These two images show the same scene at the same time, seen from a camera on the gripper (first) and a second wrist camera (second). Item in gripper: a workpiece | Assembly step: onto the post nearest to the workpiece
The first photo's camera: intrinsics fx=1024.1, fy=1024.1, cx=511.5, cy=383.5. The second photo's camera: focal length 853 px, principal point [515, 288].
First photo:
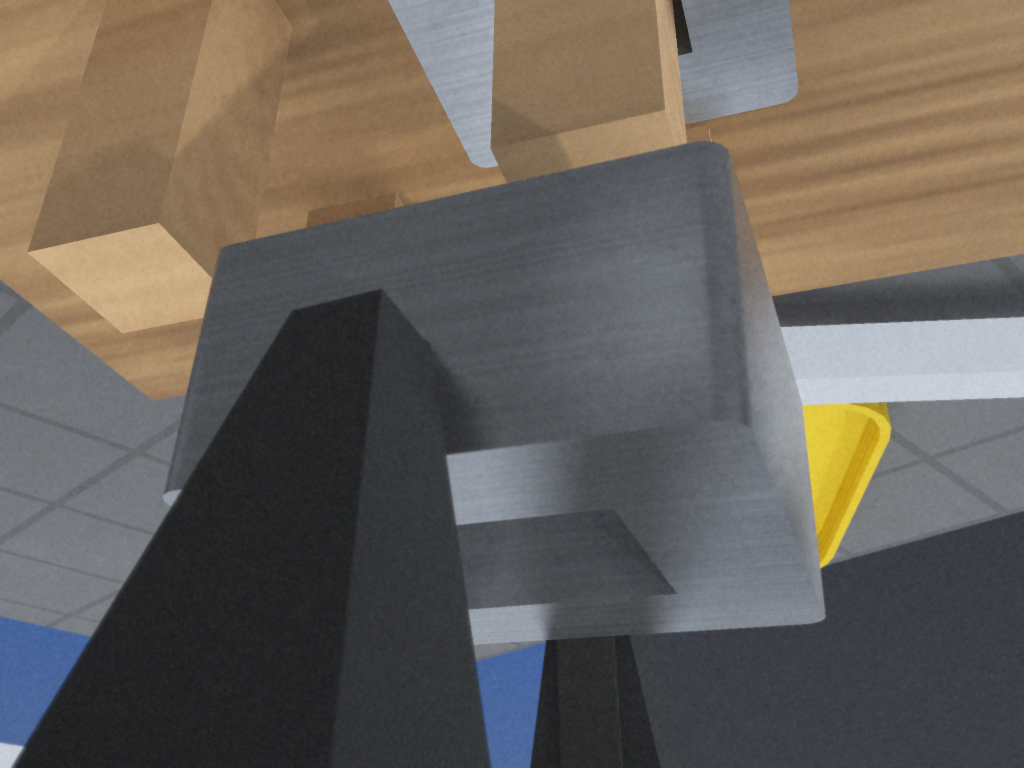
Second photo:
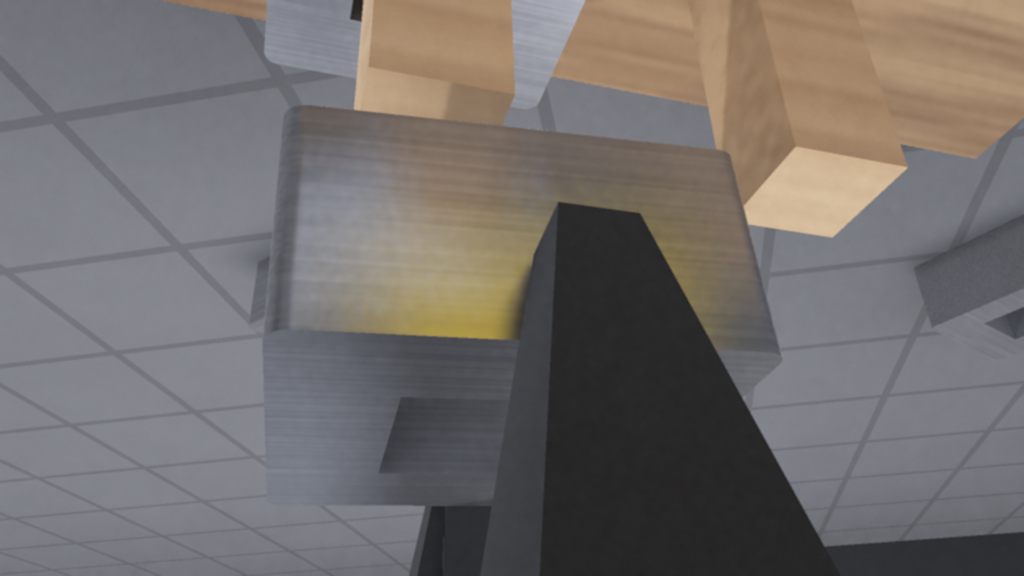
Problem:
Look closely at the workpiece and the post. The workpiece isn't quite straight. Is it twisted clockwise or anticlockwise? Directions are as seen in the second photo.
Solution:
anticlockwise
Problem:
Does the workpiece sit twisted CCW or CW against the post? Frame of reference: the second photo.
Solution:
It sits twisted 3.0° CCW.
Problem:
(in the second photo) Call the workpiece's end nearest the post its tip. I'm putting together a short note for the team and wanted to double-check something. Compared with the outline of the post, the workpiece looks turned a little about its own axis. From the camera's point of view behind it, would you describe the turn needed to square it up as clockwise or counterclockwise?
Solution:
Clockwise
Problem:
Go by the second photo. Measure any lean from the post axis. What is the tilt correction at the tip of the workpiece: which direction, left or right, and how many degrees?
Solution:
Right, 2.2°
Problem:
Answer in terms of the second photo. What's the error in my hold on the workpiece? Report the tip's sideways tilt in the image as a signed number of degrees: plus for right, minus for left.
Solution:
-2.2°
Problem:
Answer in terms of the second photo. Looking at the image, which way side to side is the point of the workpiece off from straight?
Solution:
Left
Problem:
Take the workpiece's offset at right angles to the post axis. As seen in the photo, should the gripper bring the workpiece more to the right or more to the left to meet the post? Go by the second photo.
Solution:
It should bring it more to the left.
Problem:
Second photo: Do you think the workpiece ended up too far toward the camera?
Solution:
No
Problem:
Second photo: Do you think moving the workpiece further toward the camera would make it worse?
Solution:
No
